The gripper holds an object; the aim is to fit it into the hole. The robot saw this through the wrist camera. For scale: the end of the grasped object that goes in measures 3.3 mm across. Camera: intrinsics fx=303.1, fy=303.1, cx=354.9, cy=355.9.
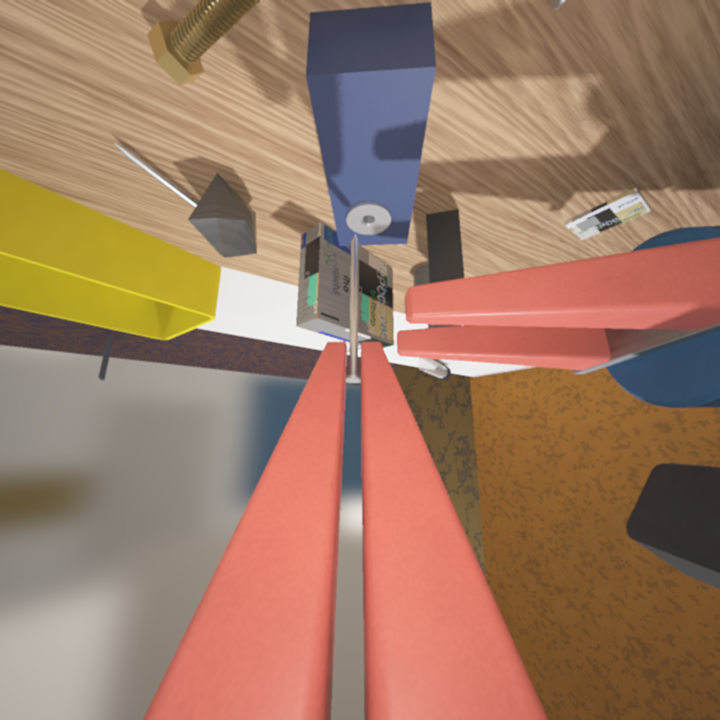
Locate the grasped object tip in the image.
(355, 234)
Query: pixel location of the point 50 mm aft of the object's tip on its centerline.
(353, 339)
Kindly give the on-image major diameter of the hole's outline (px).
13 px
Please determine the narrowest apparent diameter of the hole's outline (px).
9 px
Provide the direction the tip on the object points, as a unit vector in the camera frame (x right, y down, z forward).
[0.01, -0.94, 0.35]
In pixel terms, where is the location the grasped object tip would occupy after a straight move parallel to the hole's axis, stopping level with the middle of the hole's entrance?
(355, 215)
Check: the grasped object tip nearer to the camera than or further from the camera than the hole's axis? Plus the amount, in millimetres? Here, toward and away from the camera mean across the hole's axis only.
Nearer, 3.5 mm
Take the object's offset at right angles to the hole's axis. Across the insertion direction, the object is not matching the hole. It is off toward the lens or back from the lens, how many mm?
Toward the lens, 3.5 mm.
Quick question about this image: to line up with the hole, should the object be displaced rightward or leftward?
It should be displaced rightward.
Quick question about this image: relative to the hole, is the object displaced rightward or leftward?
It's displaced leftward.
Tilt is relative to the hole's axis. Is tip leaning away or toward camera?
away
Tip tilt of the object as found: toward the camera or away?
As found, the tip is tilted 6° away from the camera.
